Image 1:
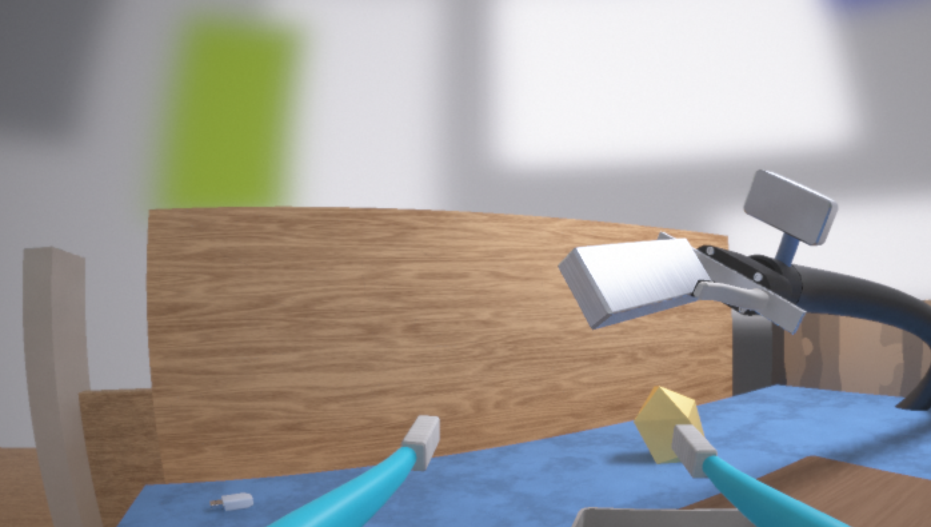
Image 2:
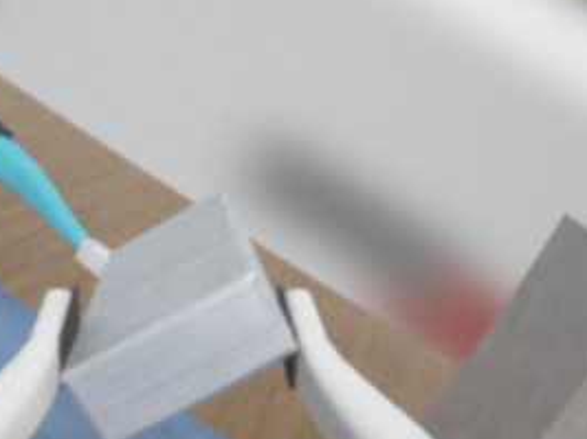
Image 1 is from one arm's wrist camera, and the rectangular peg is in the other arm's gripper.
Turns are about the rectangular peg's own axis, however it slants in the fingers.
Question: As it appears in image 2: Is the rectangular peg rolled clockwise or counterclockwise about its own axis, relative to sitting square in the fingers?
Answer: Counterclockwise
